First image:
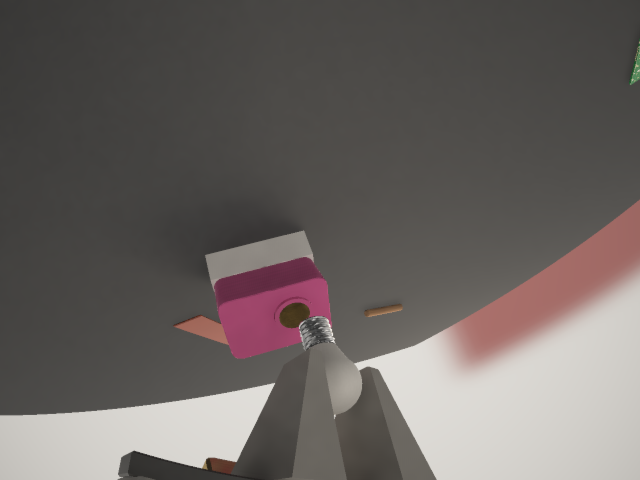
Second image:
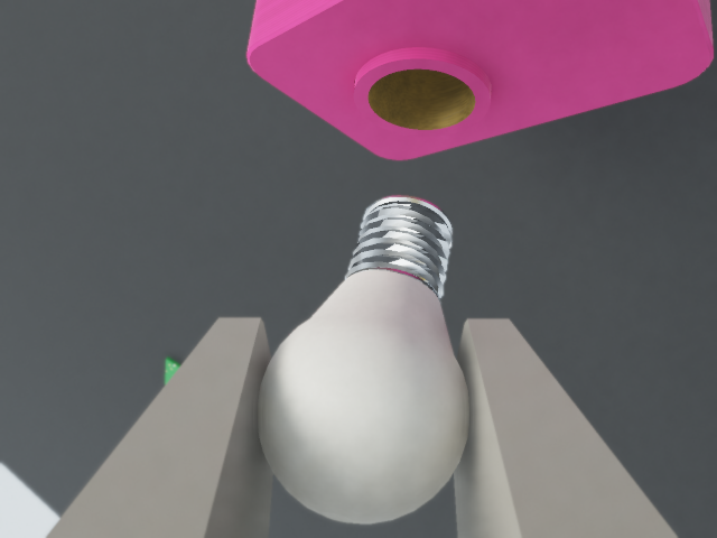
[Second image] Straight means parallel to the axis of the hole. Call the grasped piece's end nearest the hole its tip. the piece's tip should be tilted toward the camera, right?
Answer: yes

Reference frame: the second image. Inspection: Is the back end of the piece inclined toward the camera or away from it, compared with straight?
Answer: The back end is inclined 20° toward the camera.

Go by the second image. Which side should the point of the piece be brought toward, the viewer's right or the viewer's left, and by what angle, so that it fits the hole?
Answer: The viewer's left, 7°

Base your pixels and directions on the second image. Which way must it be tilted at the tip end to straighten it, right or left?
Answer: left

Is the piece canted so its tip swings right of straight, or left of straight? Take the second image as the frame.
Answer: Right

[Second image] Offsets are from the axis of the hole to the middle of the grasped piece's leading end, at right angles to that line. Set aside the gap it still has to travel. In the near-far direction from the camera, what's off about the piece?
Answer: It's too far from the camera.

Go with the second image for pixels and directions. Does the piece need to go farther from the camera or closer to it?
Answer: Closer to the camera, by 7 mm.
